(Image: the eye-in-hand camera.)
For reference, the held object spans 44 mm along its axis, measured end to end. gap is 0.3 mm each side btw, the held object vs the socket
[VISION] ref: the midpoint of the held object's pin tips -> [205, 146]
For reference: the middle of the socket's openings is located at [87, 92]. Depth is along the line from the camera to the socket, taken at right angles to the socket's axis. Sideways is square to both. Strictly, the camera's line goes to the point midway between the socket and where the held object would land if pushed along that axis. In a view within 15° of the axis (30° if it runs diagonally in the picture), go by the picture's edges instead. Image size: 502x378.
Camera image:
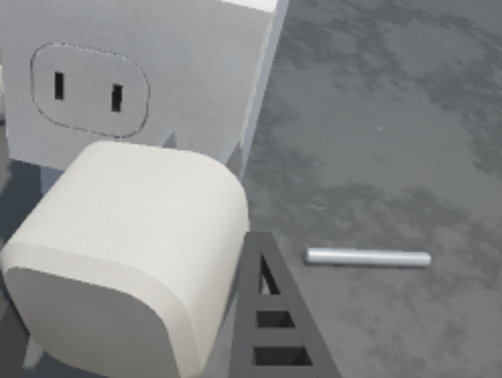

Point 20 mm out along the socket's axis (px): [48, 153]
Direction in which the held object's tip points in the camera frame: [0.24, -0.67, 0.70]
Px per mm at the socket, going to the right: 4.8
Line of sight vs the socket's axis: 40°
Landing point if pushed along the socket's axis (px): [217, 111]
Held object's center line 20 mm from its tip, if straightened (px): [179, 224]
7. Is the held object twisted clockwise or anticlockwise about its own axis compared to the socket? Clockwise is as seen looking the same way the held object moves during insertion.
Anticlockwise
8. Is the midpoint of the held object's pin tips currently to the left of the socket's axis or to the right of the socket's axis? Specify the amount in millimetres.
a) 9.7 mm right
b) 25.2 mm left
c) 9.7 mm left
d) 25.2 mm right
d
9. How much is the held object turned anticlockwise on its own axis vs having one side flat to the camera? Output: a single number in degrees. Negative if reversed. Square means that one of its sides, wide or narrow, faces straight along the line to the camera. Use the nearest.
32
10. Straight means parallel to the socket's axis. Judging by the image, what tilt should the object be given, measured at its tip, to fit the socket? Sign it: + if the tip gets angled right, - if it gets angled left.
-9°
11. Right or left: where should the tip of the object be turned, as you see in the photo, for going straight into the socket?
left
